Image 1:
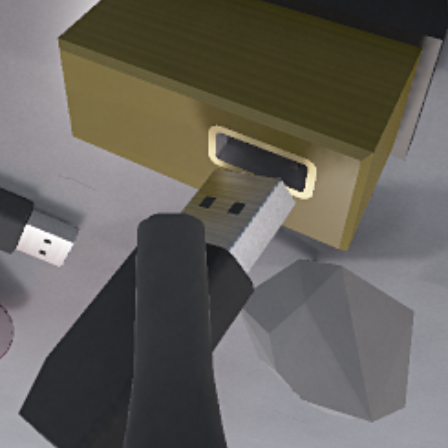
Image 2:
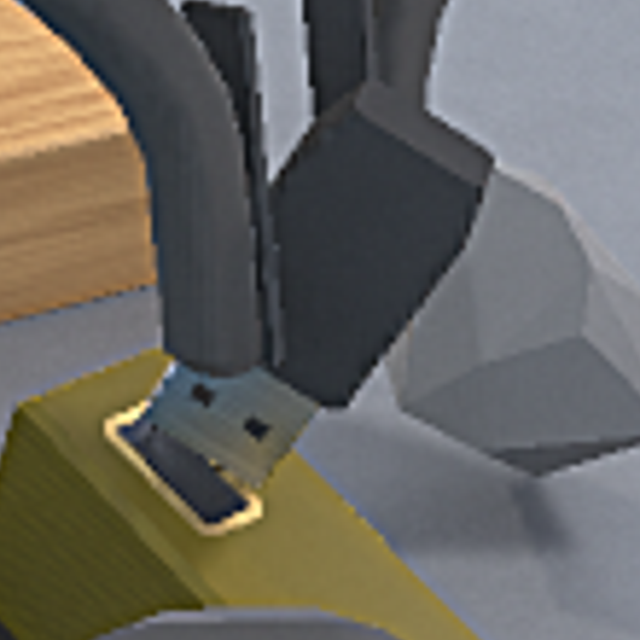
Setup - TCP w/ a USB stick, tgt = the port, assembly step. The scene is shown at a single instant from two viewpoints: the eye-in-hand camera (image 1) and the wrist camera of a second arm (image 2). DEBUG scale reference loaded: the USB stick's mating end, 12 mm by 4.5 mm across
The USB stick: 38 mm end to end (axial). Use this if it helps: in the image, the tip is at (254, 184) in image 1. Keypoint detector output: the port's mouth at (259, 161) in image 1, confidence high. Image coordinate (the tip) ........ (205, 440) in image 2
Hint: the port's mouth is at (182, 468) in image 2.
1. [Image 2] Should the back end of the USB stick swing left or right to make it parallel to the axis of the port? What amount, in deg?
12 deg left
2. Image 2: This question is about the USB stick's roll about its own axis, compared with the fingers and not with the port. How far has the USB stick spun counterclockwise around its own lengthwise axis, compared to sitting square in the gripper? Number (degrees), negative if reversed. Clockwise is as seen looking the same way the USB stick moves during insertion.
31
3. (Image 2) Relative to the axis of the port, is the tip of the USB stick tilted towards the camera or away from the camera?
towards
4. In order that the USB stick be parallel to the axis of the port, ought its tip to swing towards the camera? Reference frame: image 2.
no
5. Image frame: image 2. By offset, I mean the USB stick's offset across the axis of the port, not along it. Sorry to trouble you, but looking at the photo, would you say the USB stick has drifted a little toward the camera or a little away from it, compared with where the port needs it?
away
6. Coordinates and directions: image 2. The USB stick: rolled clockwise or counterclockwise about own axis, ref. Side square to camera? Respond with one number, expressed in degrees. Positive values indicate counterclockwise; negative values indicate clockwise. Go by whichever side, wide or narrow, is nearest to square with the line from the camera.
6
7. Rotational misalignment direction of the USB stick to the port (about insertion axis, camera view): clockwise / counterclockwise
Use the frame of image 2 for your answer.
counterclockwise
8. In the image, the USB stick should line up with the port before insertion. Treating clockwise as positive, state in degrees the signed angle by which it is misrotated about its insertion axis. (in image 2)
-31°
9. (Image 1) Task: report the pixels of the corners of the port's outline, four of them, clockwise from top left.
(216, 130), (309, 166), (304, 193), (215, 157)
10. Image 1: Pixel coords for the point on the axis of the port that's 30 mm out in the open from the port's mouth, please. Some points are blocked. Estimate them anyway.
(137, 356)
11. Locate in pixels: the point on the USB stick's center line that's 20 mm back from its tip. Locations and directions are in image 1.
(161, 309)
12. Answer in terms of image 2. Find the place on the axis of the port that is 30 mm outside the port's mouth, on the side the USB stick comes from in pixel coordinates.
(278, 208)
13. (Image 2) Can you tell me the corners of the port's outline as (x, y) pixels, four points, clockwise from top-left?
(113, 429), (158, 409), (252, 507), (207, 528)
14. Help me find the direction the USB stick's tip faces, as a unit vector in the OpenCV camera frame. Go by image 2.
[-0.47, 0.69, 0.55]
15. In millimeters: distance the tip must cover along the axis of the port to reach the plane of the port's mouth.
2.0 mm
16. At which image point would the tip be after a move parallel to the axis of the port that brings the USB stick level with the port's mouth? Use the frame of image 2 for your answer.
(199, 457)
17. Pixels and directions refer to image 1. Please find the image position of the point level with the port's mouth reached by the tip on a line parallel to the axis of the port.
(261, 174)
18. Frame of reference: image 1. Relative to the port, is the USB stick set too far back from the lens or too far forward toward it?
Too far back from the lens, 2.0 mm.
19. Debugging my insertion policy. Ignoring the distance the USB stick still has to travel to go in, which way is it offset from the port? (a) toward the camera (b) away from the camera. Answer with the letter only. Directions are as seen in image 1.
b
